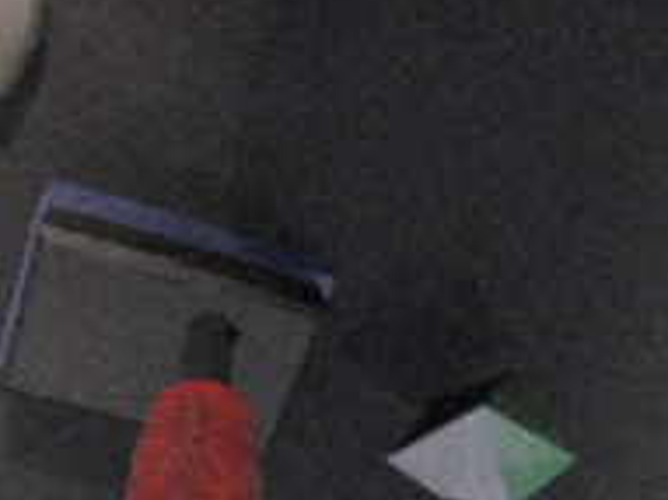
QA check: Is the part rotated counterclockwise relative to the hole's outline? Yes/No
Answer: Yes
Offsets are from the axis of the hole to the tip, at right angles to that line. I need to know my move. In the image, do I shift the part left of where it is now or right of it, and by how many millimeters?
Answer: Right of it, 0.9 mm
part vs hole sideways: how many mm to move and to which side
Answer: 0.9 mm, right
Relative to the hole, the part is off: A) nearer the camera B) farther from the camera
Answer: A
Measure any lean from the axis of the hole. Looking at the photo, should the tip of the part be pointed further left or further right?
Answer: It should be pointed further left.
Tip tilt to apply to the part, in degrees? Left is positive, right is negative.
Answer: +2°
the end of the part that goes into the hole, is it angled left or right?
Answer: right
